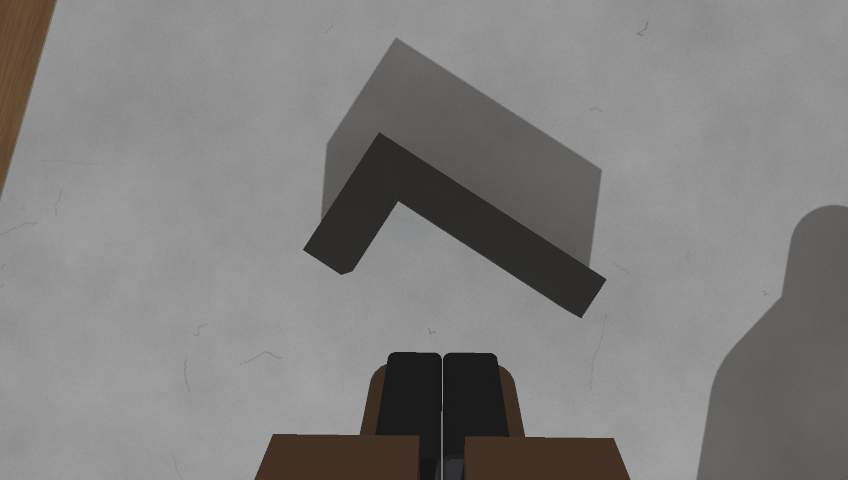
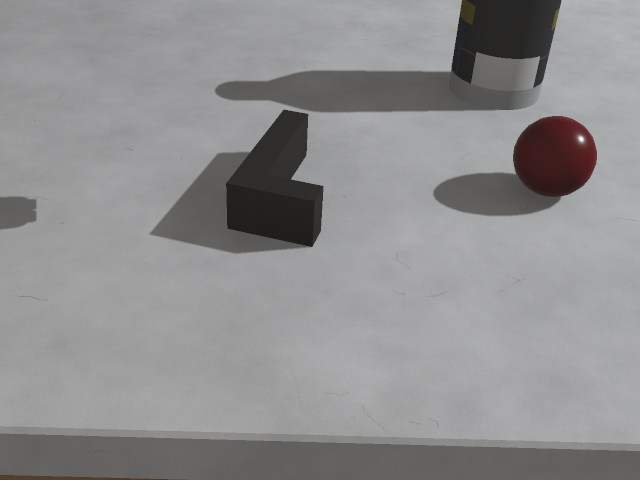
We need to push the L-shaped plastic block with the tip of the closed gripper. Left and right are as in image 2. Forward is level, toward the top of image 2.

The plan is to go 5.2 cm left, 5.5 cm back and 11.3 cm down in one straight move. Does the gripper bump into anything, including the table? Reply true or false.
true
